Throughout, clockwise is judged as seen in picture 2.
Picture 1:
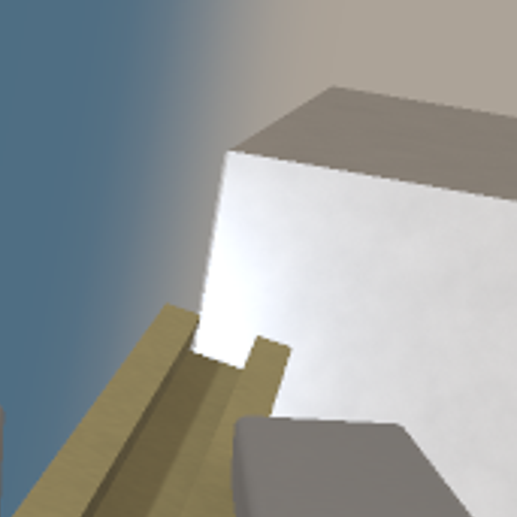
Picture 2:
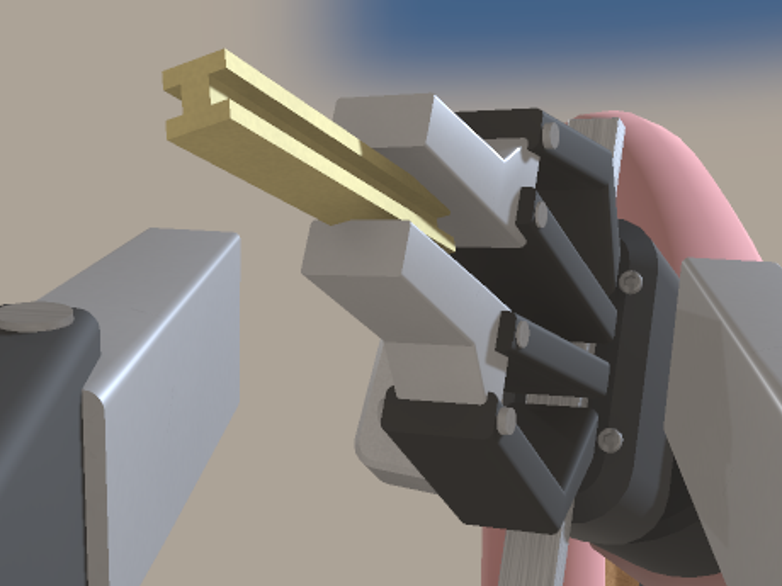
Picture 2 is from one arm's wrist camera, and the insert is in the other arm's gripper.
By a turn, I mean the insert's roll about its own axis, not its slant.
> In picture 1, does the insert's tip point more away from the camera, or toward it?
away
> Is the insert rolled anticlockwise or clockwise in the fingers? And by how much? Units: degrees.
15.4 degrees anticlockwise
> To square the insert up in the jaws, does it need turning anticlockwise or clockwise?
clockwise
